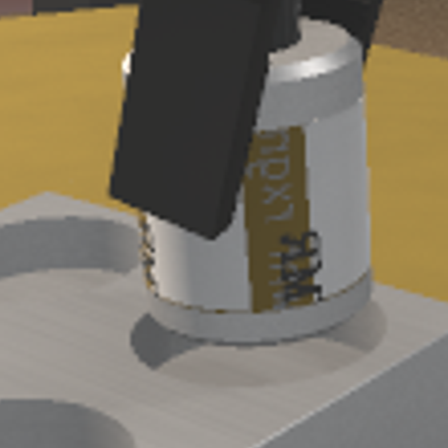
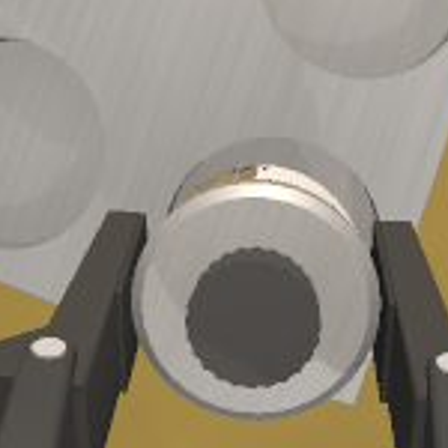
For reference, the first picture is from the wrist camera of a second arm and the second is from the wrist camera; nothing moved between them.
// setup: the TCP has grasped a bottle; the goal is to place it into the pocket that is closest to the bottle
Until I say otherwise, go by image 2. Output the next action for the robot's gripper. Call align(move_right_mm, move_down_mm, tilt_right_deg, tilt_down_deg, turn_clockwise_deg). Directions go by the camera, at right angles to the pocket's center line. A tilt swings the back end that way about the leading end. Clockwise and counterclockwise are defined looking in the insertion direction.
align(2.3, -1.8, 0, 0, 0)
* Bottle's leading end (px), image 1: (260, 302)
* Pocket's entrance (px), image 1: (258, 327)
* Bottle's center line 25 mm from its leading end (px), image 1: (250, 170)
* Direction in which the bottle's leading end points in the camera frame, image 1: [0.06, 0.90, 0.44]
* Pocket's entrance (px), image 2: (272, 244)
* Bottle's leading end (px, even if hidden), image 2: (261, 257)
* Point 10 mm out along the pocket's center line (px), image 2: (272, 252)
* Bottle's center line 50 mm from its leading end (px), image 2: (254, 310)
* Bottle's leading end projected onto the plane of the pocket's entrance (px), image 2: (261, 252)
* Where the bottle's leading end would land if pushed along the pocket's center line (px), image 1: (262, 334)
